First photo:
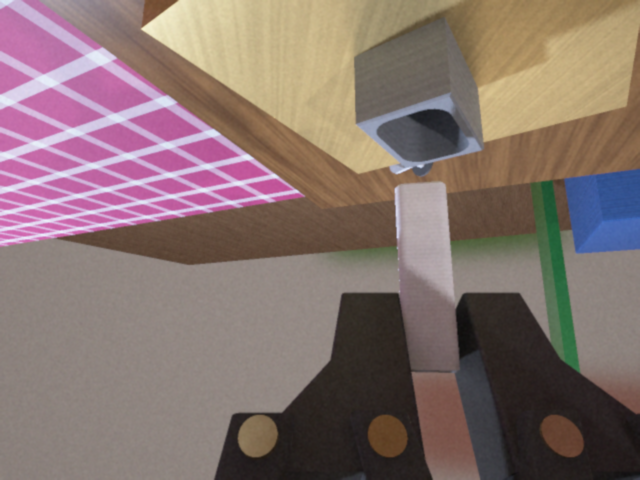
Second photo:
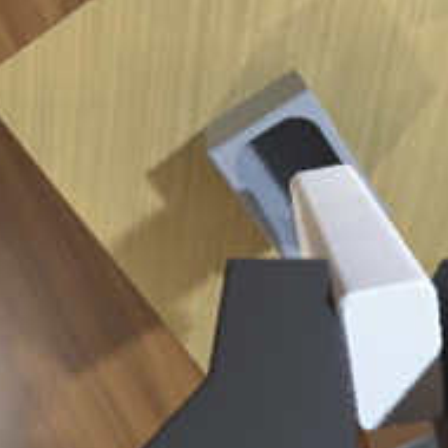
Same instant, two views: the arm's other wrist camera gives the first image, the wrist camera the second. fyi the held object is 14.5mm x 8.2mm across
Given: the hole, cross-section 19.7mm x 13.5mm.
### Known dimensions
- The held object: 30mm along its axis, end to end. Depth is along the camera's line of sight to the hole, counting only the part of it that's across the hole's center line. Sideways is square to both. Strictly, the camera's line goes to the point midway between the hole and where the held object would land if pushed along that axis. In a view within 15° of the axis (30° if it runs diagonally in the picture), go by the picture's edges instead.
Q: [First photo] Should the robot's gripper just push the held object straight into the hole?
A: No. Twist the held object 23° anticlockwise, as seen from its tail end. Then guide it straight in.
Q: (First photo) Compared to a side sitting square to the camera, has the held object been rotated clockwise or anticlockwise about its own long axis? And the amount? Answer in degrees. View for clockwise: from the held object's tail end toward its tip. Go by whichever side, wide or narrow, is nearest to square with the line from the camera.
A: 4° clockwise
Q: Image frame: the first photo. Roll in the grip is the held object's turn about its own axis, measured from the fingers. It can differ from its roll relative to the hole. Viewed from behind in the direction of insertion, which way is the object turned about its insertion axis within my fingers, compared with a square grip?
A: Anticlockwise
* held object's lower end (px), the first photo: [418, 196]
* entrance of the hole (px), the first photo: [424, 139]
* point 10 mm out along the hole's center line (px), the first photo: [427, 188]
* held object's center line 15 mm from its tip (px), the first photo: [423, 278]
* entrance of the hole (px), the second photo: [300, 185]
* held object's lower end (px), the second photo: [328, 219]
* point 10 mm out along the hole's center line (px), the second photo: [312, 213]
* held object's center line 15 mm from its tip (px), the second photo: [355, 277]
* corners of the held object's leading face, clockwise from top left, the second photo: [287, 173], [353, 161], [367, 263], [304, 275]
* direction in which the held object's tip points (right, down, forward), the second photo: [0.00, -0.33, 0.94]
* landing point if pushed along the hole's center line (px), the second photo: [312, 187]
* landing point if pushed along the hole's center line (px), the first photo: [414, 138]
